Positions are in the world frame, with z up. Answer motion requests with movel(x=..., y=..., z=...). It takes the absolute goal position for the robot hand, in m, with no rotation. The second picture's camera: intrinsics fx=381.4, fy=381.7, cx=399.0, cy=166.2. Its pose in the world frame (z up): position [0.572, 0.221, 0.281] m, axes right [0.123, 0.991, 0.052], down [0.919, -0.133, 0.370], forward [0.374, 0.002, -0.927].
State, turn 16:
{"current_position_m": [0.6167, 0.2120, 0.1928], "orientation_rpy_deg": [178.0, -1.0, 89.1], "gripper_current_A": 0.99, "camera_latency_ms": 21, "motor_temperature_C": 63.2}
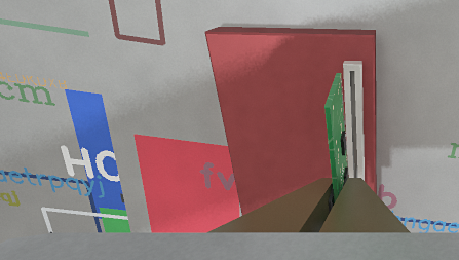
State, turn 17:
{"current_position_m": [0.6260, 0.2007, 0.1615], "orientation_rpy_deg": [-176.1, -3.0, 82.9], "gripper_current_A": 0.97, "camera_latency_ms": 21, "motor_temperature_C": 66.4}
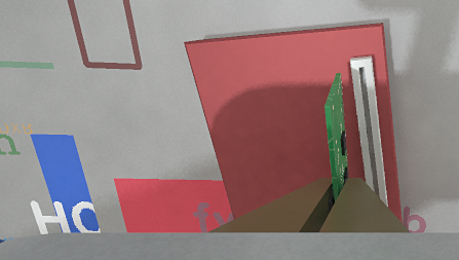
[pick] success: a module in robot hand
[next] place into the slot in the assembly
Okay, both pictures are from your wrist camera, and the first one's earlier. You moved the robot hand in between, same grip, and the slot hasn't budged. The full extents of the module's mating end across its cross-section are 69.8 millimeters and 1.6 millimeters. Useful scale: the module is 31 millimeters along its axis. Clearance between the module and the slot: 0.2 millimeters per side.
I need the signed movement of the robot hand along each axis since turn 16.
[0.0093, -0.0113, -0.0313]

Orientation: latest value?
[-176.1, -3.0, 82.9]

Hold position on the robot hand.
movel(x=0.6260, y=0.2007, z=0.1615)
